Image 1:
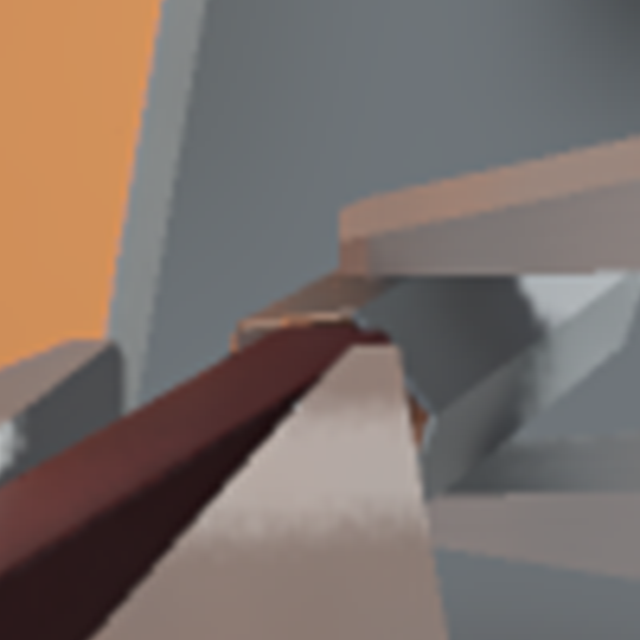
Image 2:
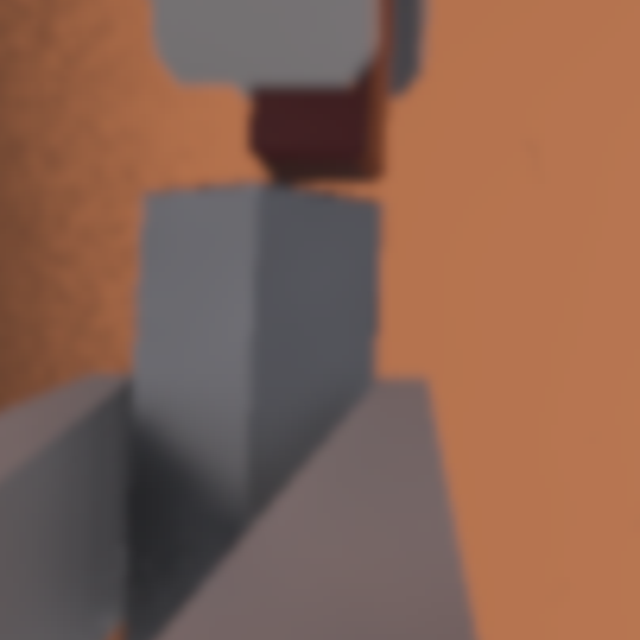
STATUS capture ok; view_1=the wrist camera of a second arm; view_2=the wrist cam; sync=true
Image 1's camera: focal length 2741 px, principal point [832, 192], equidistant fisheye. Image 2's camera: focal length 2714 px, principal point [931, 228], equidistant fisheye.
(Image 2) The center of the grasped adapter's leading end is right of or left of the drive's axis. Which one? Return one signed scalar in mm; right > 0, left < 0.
-2.6
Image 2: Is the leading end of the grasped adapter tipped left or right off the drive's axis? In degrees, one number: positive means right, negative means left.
0
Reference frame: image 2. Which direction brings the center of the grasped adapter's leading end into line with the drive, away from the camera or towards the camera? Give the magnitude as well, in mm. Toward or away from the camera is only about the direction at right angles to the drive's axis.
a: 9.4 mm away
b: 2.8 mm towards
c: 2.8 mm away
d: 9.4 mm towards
b
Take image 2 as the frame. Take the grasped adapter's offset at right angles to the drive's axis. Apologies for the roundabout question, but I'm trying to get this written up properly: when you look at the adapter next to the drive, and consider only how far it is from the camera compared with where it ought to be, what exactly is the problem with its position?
It's too far from the camera
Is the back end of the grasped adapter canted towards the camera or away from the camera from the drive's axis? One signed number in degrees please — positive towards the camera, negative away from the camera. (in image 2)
0
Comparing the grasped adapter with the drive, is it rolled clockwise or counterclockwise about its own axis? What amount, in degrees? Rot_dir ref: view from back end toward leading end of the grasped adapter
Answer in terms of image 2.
Counterclockwise, 20°
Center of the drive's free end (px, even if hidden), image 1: [340, 381]
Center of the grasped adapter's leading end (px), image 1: [315, 427]
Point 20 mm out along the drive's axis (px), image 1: [464, 301]
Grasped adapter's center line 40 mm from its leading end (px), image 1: [540, 276]
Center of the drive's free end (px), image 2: [316, 173]
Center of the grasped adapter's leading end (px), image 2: [265, 207]
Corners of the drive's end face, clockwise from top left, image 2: [256, 162], [357, 162], [375, 184], [277, 184]
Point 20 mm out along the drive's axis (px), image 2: [302, 558]
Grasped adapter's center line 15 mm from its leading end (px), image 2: [253, 491]
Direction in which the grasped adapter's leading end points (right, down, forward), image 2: [0.00, -0.98, 0.20]
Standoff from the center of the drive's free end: 1.4 mm
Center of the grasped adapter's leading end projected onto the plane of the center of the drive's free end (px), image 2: [266, 182]
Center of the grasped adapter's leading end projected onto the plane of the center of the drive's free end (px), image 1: [305, 434]
